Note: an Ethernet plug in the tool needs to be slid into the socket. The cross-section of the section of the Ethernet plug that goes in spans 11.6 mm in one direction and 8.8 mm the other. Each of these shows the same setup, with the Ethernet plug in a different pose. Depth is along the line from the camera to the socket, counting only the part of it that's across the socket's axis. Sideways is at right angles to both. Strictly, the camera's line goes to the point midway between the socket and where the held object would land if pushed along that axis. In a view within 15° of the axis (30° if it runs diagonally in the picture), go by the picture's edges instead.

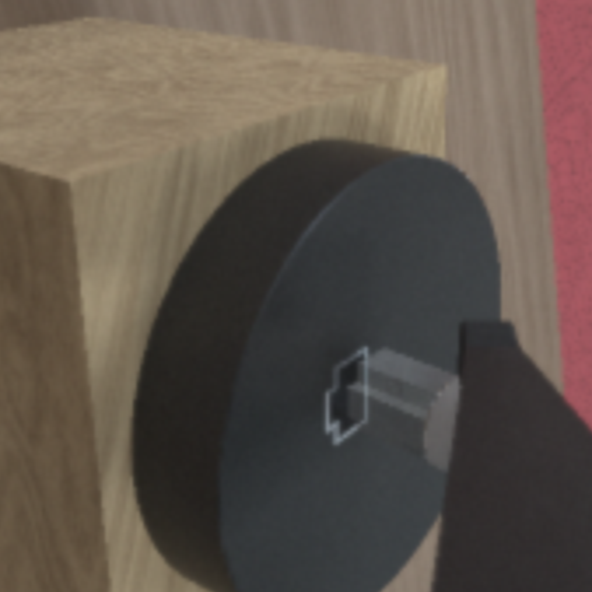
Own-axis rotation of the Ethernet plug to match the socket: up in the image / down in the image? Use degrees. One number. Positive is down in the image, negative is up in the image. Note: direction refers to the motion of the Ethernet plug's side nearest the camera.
+1

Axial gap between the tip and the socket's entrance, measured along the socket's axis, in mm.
2.1 mm

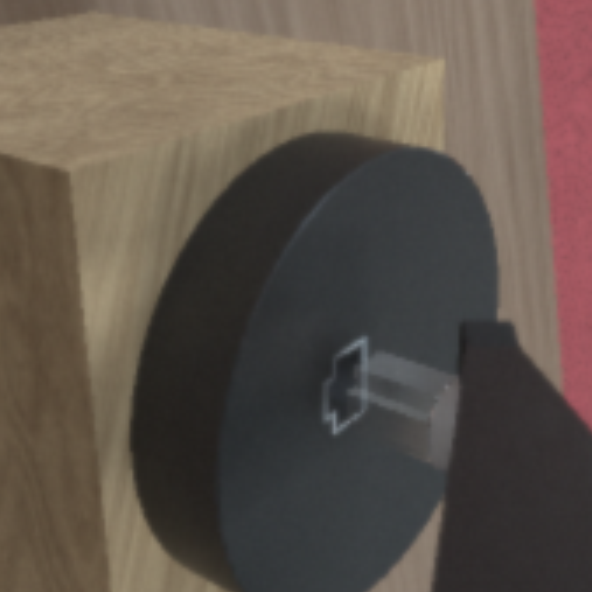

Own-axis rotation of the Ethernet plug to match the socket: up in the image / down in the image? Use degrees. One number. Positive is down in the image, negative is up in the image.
0

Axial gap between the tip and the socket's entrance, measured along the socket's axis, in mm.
3.4 mm
